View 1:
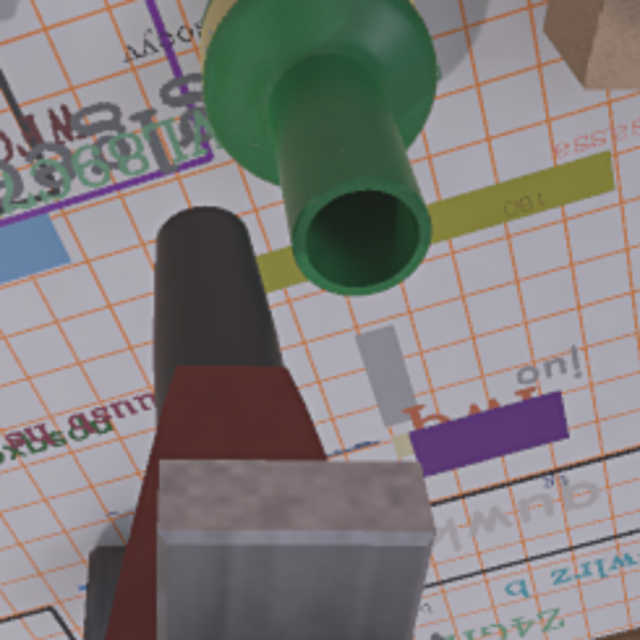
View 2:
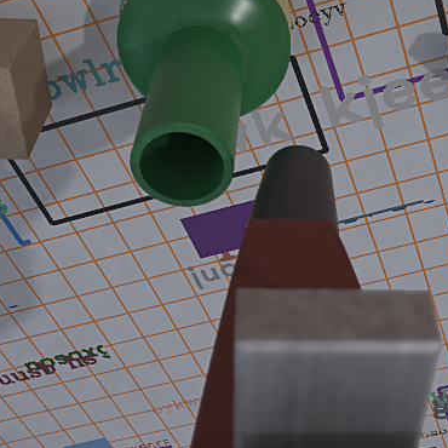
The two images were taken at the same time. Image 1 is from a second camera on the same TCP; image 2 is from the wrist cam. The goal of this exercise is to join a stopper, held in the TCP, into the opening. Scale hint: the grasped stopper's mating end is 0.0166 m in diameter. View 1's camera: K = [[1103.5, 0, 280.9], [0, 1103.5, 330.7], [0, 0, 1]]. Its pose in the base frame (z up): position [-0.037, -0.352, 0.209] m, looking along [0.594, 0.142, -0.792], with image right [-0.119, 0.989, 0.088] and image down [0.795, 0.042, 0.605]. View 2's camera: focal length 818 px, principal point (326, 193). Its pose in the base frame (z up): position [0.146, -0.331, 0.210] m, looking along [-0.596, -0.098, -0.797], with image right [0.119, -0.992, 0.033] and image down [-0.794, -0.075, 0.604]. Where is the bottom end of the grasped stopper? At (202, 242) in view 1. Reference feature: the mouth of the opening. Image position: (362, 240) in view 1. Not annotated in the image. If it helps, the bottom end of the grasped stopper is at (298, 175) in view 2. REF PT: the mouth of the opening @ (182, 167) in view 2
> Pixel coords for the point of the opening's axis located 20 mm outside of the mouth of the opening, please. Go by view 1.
(384, 321)
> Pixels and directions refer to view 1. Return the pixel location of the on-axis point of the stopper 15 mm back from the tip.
(212, 315)
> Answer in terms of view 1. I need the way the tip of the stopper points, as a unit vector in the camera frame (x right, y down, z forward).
[-0.13, -0.71, 0.69]
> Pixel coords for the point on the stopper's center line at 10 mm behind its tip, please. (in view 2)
(295, 199)
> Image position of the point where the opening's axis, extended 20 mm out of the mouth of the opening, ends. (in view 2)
(170, 230)
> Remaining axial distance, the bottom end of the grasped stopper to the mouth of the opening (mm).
1.2 mm
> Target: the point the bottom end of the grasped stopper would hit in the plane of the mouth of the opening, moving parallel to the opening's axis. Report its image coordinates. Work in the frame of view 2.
(298, 171)
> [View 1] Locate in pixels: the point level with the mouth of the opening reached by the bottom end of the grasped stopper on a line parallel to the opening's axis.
(202, 238)
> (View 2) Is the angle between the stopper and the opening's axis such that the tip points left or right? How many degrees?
4 degrees right
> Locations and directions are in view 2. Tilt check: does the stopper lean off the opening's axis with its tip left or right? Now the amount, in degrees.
4 degrees right
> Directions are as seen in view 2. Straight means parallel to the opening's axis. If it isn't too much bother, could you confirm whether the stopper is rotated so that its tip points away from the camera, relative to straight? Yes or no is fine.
Yes
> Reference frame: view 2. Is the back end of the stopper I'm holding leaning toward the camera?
Yes.
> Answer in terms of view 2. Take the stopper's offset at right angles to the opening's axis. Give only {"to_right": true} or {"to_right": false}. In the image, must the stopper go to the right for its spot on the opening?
{"to_right": false}
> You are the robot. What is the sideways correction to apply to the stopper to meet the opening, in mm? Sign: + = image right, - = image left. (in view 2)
-23.5 mm
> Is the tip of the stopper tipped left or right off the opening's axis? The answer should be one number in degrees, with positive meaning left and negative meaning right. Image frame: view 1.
1
